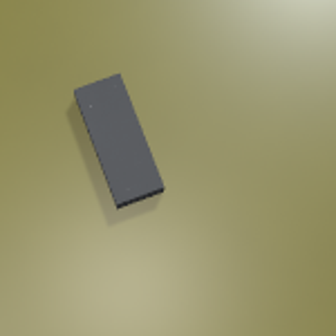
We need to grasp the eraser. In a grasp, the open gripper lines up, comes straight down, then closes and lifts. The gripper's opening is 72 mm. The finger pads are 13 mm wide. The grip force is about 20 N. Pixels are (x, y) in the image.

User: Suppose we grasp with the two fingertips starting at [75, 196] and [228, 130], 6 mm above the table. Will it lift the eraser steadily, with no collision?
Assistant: Yes.
